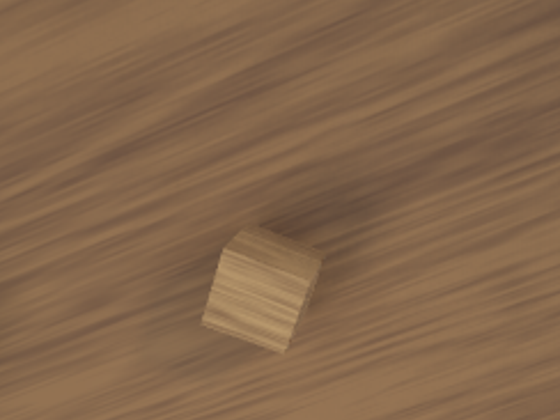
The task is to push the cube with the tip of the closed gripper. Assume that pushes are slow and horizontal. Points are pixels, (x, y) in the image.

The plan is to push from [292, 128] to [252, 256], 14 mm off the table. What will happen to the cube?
It slides, and turns counterclockwise by about 15° (seen from above).
